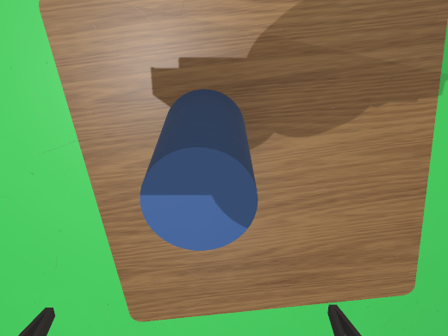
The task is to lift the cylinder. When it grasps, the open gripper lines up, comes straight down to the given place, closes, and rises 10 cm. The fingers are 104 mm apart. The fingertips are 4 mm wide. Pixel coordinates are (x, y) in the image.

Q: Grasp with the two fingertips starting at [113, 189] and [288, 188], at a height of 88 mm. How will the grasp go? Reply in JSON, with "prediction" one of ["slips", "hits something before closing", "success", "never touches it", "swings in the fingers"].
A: {"prediction": "success"}
